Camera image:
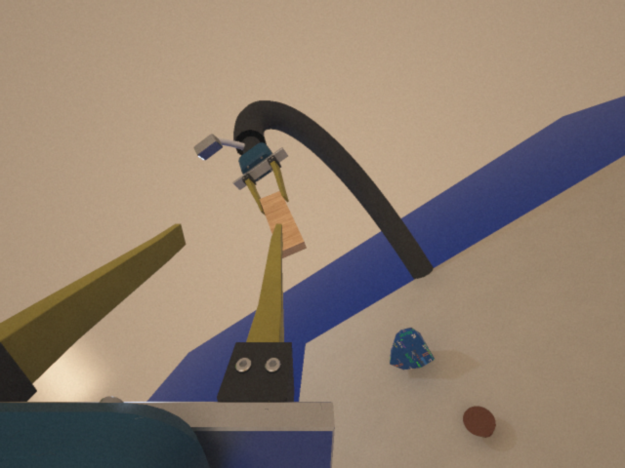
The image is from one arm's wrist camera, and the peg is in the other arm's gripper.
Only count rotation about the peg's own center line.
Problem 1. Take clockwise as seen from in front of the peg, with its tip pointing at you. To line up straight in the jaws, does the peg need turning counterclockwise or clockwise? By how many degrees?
counterclockwise, 16°
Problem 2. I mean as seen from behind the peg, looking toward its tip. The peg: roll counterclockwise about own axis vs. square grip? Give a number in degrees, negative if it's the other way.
+16
